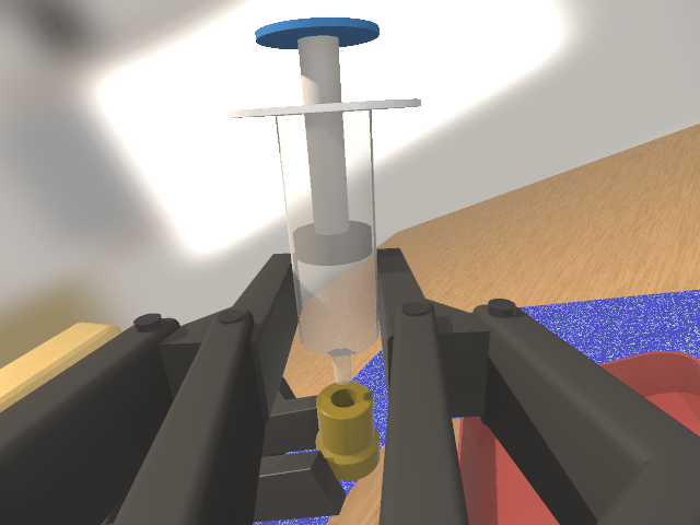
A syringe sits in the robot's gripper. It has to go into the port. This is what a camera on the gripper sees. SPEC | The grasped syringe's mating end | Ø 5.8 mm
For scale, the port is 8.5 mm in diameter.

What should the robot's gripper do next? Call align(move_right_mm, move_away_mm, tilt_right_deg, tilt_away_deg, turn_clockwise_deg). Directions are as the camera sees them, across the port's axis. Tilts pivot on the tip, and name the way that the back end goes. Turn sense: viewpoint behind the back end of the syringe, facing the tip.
align(0.0, 0.0, 0, 0, 0)
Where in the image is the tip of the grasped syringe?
(343,380)
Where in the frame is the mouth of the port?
(344,398)
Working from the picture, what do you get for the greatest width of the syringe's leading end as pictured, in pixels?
16
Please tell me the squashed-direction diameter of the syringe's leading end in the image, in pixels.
10
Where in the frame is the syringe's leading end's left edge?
(335,380)
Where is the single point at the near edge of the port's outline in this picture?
(345,407)
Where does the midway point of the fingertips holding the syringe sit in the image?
(337,280)
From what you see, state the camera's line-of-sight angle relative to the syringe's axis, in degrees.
53
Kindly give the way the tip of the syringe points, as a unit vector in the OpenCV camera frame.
[0.06, 0.94, 0.34]
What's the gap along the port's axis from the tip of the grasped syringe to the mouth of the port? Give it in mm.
6.5 mm
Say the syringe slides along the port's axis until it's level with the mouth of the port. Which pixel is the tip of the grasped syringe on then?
(344,398)
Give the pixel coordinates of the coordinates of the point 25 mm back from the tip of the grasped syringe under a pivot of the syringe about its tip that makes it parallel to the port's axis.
(337,304)
